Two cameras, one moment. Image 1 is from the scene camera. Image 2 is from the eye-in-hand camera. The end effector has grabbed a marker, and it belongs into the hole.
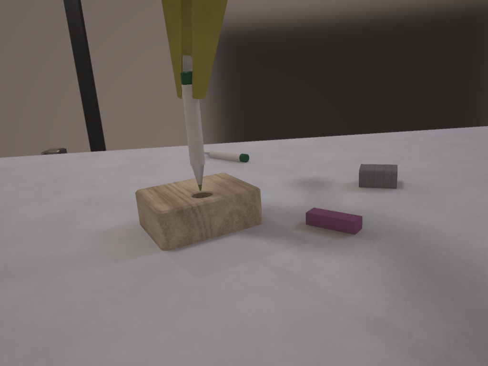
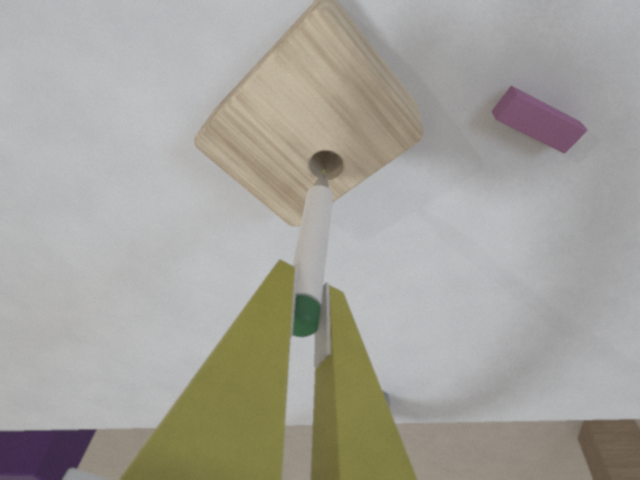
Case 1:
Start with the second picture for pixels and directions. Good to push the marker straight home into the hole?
Yes. It's lined up and straight, so slide it straight in.
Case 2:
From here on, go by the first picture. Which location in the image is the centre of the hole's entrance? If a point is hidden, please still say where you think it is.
(201, 194)
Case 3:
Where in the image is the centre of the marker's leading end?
(200, 190)
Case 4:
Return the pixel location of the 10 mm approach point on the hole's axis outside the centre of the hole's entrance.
(200, 183)
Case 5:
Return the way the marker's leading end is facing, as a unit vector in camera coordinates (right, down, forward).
[0.07, 0.96, 0.28]
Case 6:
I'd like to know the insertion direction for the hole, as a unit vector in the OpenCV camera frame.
[0.07, 0.96, 0.28]
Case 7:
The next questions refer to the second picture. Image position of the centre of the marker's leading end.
(323, 170)
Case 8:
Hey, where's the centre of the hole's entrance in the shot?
(326, 166)
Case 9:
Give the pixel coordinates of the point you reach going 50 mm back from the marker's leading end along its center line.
(314, 230)
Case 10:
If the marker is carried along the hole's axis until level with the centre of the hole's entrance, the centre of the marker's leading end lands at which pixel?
(324, 167)
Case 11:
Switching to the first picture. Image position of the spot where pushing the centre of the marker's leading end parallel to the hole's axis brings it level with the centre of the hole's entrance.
(200, 194)
